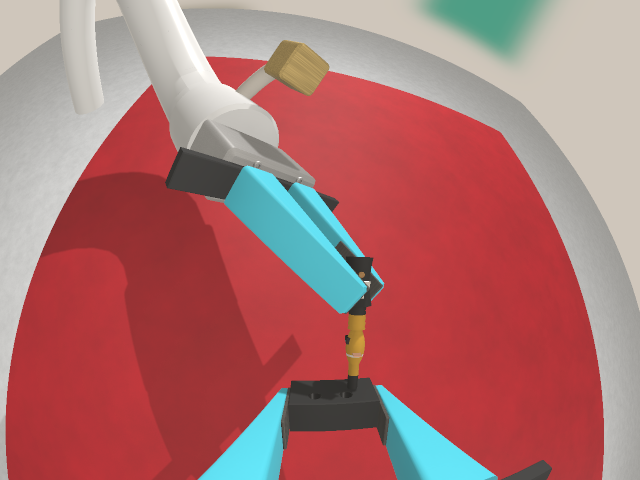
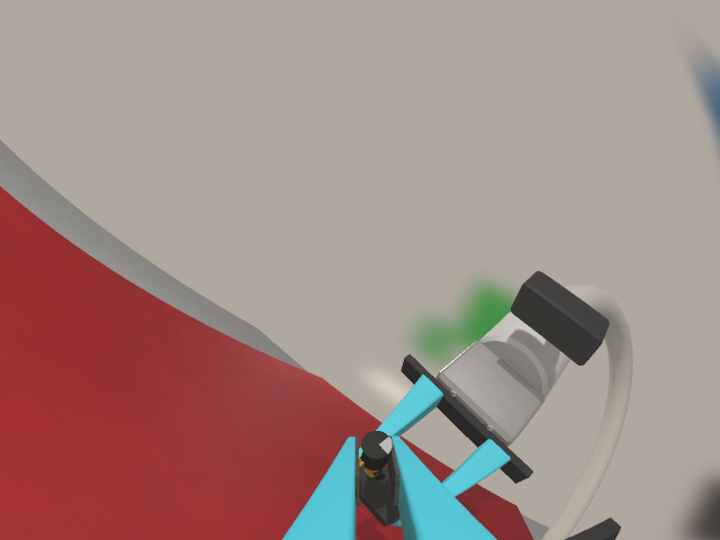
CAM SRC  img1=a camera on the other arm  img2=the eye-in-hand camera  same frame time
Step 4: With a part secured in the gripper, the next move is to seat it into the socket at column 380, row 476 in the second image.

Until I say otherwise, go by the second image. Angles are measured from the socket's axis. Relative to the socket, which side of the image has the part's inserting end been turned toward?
Right
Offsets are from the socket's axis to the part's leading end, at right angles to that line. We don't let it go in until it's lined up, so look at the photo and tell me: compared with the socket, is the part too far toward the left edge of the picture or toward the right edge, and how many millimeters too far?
Toward the left edge, 5.0 mm
